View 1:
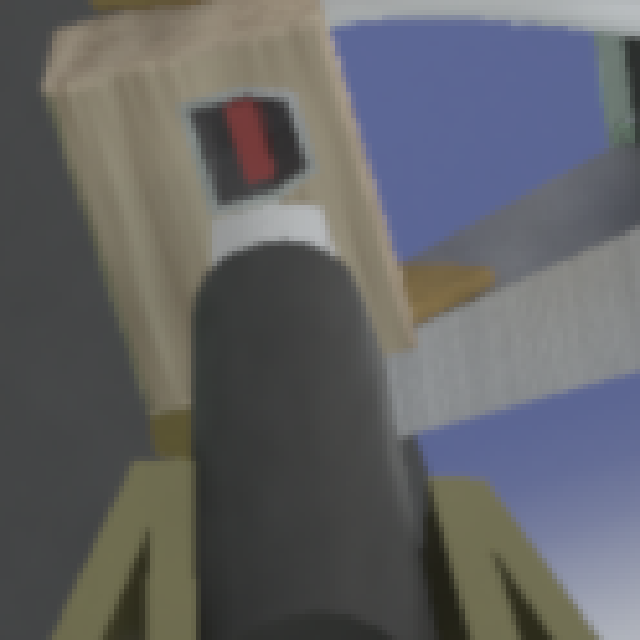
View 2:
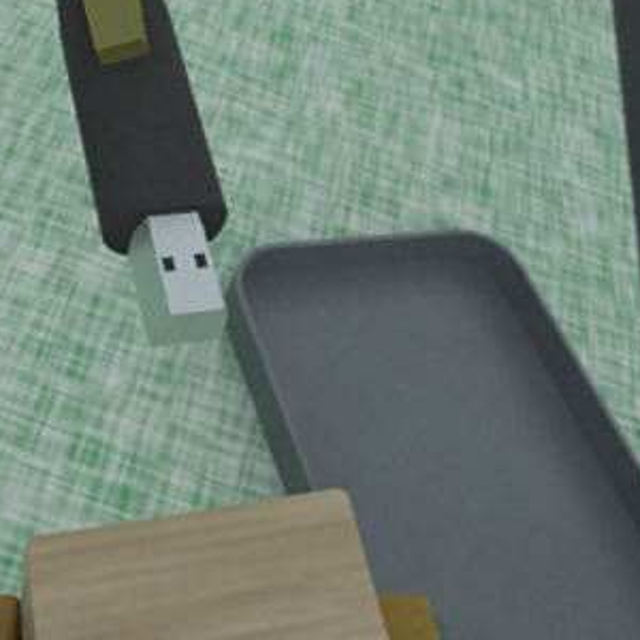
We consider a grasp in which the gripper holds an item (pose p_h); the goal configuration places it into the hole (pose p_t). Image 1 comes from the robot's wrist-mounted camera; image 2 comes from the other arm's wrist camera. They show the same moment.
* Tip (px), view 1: (280, 256)
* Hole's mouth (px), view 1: (250, 146)
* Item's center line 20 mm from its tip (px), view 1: (295, 407)
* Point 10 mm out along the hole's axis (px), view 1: (254, 195)
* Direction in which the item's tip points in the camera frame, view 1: [0.06, -0.27, 0.96]
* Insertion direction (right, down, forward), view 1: [0.05, -0.24, 0.97]
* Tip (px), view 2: (190, 327)
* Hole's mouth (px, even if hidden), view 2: (237, 528)
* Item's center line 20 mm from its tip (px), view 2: (151, 172)
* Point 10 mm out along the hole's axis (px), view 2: (215, 427)
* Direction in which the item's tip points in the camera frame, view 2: [0.22, 0.77, -0.60]
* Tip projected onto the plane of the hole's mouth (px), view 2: (234, 525)
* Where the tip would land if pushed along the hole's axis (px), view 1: (268, 148)

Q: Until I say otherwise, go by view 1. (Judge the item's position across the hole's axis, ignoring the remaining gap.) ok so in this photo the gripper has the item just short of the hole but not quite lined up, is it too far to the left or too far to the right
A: too far to the right

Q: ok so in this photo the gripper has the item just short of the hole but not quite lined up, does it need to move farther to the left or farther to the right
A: farther to the left

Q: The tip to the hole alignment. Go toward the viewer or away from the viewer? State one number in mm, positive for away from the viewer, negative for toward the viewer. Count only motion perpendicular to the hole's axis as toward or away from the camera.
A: -0.3

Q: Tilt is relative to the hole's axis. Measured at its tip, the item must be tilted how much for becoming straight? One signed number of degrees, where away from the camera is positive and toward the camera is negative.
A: +2°

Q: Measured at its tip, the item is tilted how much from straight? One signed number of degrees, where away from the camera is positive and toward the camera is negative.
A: -2°

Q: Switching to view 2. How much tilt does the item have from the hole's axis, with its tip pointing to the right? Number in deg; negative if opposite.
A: 2
